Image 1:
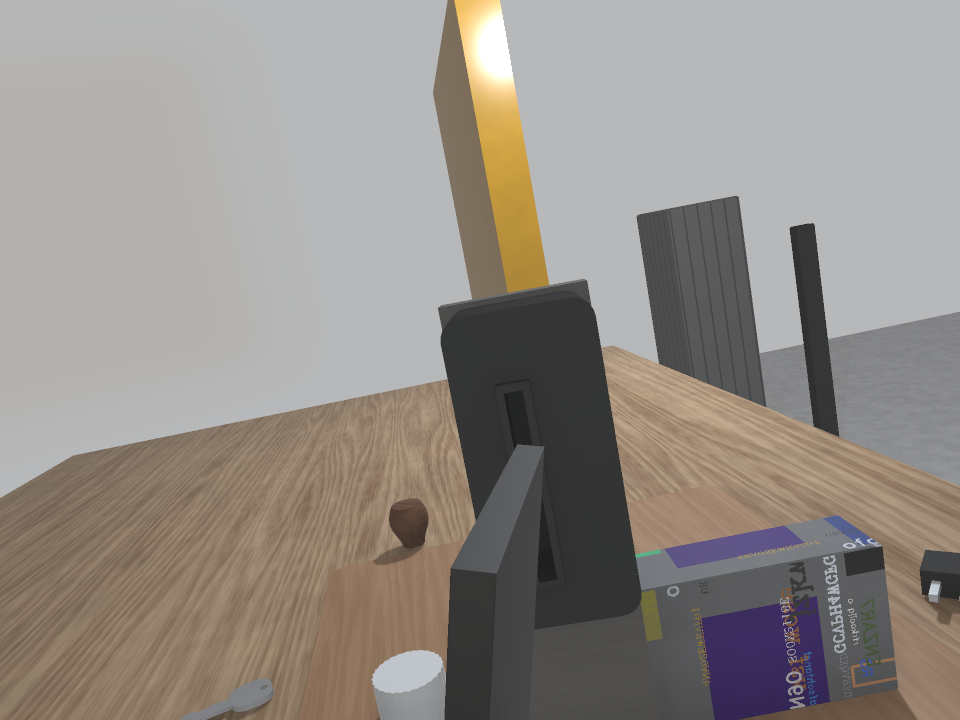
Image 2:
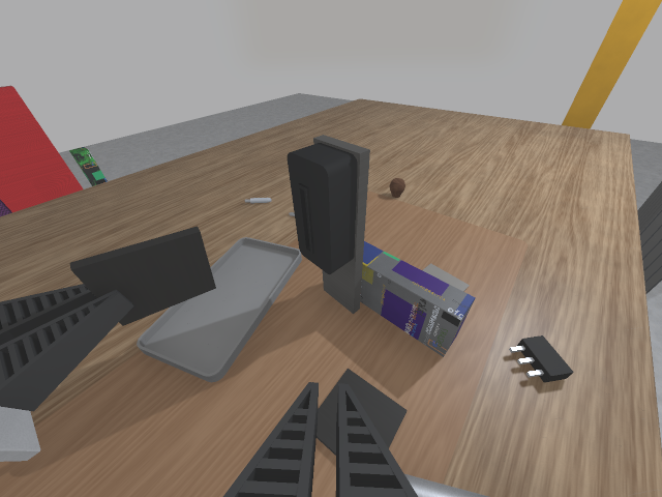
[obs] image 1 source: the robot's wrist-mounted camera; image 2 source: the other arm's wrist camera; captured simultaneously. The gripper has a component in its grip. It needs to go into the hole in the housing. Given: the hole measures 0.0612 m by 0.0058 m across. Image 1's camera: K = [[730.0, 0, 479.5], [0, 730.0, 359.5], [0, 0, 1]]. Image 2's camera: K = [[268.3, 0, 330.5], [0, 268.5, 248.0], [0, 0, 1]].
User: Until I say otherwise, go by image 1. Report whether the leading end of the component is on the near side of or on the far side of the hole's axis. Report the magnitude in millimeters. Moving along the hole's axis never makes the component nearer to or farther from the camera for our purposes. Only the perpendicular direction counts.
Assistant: near side, 6.5 mm

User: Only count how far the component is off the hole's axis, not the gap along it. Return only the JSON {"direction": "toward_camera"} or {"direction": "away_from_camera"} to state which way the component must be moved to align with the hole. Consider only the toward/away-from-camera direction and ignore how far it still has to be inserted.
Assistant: {"direction": "away_from_camera"}

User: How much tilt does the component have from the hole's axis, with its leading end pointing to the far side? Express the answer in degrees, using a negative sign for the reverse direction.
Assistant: 3

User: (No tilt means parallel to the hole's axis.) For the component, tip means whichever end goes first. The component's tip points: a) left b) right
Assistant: b

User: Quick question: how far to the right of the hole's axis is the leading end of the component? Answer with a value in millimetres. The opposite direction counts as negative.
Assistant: -3.7

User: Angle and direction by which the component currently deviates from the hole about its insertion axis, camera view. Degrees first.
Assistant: 13° clockwise

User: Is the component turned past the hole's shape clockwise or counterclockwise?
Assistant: clockwise
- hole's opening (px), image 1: (531, 488)
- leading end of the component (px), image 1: (522, 597)
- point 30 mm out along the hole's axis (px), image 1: (534, 526)
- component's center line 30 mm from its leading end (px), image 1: (500, 682)
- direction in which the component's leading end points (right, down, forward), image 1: [0.17, -0.11, 0.98]
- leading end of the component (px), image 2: (208, 260)
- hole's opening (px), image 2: (305, 222)
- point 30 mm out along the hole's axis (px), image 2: (275, 237)
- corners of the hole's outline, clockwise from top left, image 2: (299, 188), (304, 190), (310, 251), (306, 248)
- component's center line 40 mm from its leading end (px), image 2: (139, 284)
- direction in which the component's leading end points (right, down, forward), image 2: [0.81, -0.34, 0.48]
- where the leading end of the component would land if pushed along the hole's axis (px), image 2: (302, 214)
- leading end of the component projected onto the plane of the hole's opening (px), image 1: (517, 468)
